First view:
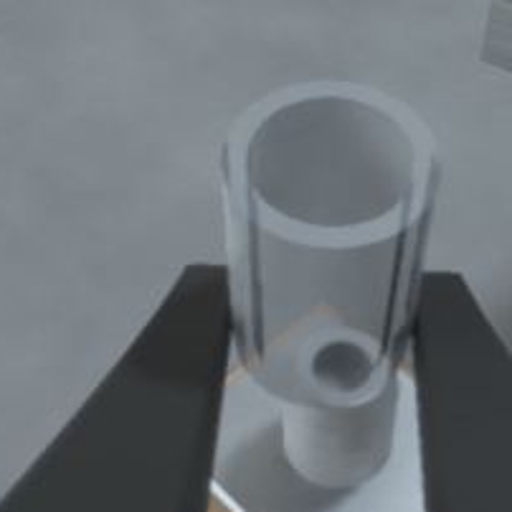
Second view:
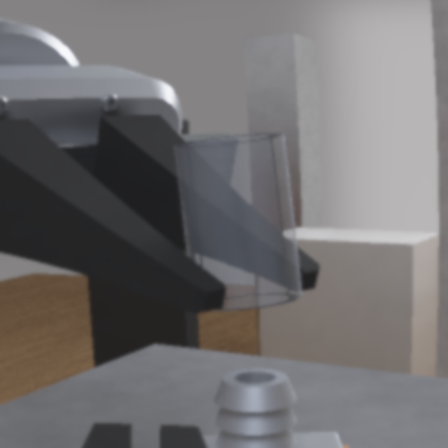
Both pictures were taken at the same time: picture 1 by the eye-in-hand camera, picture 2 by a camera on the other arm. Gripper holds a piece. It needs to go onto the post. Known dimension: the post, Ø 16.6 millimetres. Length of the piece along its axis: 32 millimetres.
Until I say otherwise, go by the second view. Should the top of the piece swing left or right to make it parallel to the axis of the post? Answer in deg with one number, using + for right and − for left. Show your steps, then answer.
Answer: Leading end at (247, 301)
30 mm back along its center line: (230, 152)
If it were straight, that would be at (242, 150)
The difference has a component of 11.8 px left
At about 5.1 px/mm, that's 11.8 / 5.1 = 2.3 mm
Its top leans asin(2.3 / 30) = 4° that way, so its leading end points right
So: +4
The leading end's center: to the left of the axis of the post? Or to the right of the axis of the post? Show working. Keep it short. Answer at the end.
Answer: Leading end at (247, 301), post at (254, 377)
Gap along the axis ≈ 14.3 mm
Pushed straight on, it lands at (249, 370)
Its miss has a component of 4.8 px left
Scale that way ≈ 4.96 px/mm
Offset = 4.8 / 4.96 = 1.0 mm
So: Left
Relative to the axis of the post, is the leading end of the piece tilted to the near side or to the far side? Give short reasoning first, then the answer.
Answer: If it were straight, the piece would be seen about 79° from end-on
It's seen about 82° from end-on
Its top leans 82 - 79 = 3° to the far side, so its leading end points to the near side
So: Near side
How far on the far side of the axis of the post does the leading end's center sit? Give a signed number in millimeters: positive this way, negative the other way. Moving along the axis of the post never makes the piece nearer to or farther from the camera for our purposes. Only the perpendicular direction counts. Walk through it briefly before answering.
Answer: The second view: leading end at (247, 301), post at (254, 377)
The first view: leading end at (321, 329), post at (342, 365)
Let g be the gap along the axis, d the offset away from the second view's camera, and s the offset to the right in the second view
s ≈ -1.0 mm
In the second view it looks 15.2 mm out along the axis: 0.96 g + 0.28 d = 15.2
In the first view it looks 4.3 mm out along the axis: 0.57 g - 0.61 d + 0.55 s = 4.3
Solving: g = 14.3 mm, d = 5.4 mm
So: +5.4
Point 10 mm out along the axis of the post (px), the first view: (344, 321)
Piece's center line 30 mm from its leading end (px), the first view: (330, 173)
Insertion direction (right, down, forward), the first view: [-0.02, 0.71, 0.71]
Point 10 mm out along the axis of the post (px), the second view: (253, 328)
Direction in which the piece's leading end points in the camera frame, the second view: [0.13, 0.97, 0.19]
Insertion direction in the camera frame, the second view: [0.06, 0.97, 0.26]
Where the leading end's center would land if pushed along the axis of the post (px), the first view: (319, 393)
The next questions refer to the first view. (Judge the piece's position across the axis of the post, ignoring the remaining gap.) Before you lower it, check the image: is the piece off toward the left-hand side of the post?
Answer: Yes
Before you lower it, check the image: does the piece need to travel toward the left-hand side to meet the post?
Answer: No
